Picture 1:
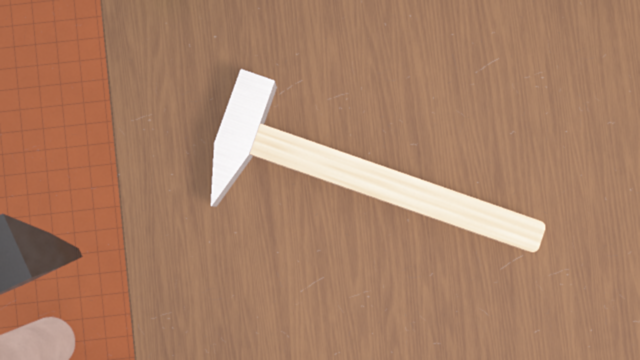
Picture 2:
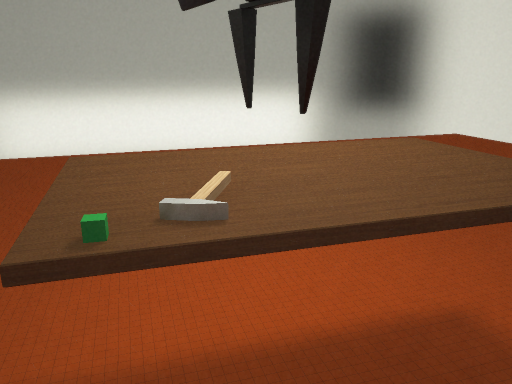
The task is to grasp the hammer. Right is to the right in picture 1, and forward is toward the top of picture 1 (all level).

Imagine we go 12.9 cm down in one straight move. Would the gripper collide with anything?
No.
